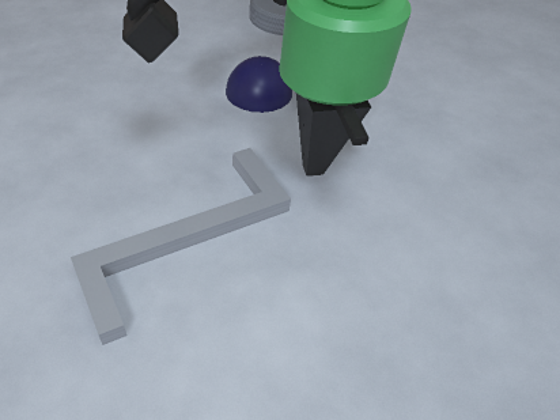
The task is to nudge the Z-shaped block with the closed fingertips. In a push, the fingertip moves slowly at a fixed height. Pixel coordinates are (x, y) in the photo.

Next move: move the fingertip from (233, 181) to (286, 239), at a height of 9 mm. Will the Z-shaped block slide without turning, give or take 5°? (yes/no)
no
